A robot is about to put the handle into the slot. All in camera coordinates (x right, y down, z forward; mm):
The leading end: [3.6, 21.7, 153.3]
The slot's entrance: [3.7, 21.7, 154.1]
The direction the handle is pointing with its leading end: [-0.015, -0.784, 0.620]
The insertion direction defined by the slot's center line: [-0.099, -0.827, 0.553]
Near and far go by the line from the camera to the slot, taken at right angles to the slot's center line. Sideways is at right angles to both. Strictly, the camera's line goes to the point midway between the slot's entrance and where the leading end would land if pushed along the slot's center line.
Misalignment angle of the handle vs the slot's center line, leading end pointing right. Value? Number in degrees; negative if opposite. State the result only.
4.5
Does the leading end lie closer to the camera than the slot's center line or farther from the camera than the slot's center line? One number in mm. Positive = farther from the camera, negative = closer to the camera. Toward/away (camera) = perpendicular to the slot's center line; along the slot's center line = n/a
-1
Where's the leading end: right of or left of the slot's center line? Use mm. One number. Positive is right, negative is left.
0
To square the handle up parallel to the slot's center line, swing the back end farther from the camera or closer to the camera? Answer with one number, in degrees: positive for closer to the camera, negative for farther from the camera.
-4.9
